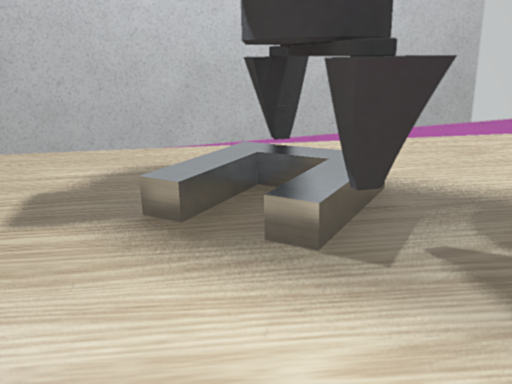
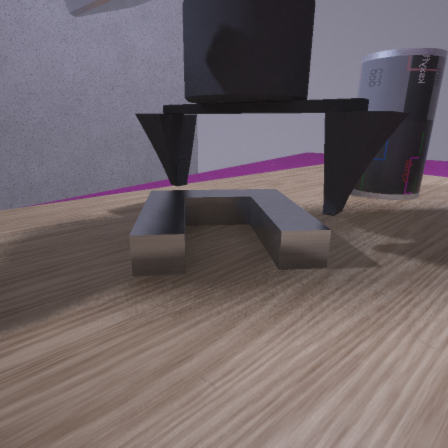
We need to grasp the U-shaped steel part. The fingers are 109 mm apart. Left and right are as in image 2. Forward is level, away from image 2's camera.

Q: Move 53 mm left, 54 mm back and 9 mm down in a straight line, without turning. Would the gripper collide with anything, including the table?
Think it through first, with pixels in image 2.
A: Path of the gripper's tip: (242, 196) to (138, 239)
Height above the table: 20 mm to 11 mm
After 10 mm, a finger hits the U-shaped steel part at (312, 220).
Answer: Yes.
